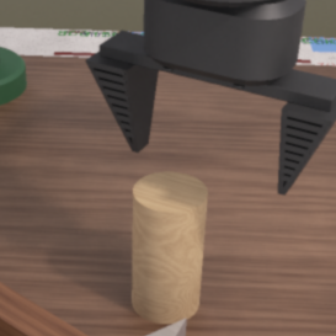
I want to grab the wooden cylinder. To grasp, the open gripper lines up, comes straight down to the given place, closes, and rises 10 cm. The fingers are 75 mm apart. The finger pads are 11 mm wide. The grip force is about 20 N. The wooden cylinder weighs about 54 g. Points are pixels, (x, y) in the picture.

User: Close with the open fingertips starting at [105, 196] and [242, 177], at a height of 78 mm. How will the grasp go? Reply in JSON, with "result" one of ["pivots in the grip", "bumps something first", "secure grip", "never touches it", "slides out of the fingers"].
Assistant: {"result": "never touches it"}
